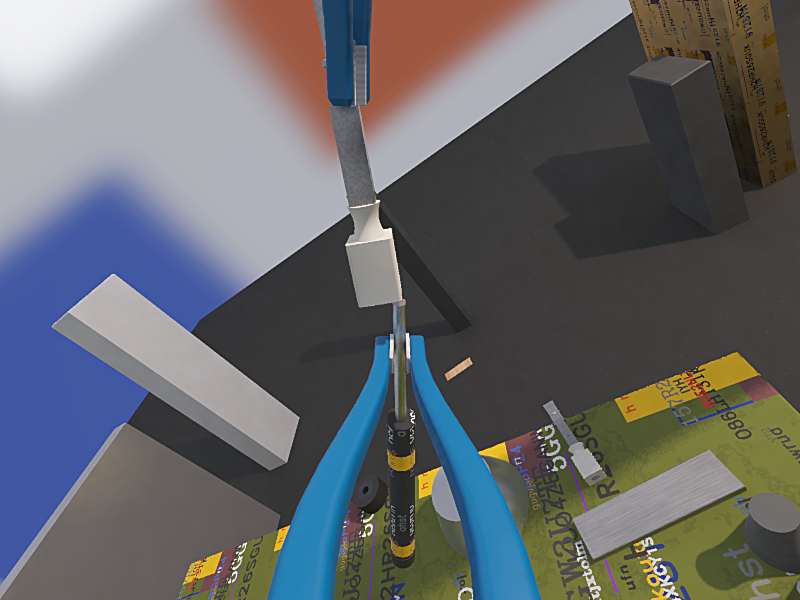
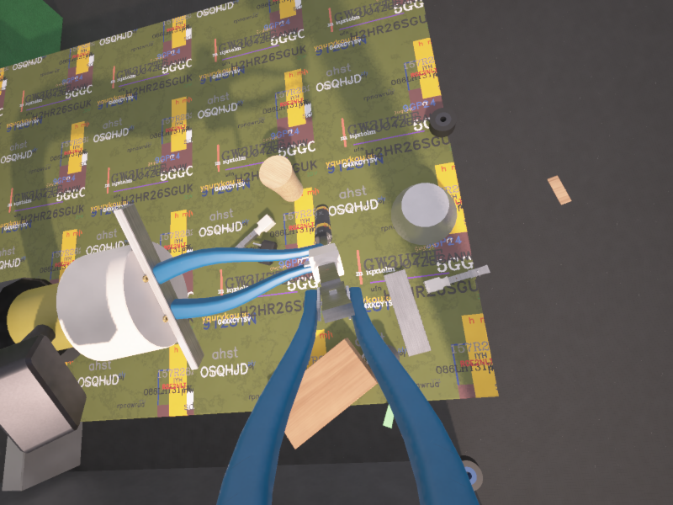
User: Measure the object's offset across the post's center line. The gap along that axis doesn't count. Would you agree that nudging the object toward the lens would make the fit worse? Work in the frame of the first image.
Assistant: No
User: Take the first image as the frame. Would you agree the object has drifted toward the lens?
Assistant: No
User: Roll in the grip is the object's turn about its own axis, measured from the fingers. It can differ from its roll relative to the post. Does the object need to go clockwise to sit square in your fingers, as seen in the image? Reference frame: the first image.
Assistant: Yes
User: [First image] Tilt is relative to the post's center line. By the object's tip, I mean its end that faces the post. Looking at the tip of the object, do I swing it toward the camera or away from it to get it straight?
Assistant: Away
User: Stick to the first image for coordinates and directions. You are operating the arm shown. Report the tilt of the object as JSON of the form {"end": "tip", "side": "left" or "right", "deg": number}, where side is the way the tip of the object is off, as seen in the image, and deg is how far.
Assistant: {"end": "tip", "side": "right", "deg": 8}
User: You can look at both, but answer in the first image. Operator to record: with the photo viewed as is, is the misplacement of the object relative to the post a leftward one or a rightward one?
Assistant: Leftward
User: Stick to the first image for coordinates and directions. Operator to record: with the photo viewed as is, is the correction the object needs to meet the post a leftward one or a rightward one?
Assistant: Rightward
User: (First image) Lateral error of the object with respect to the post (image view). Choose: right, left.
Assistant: Left
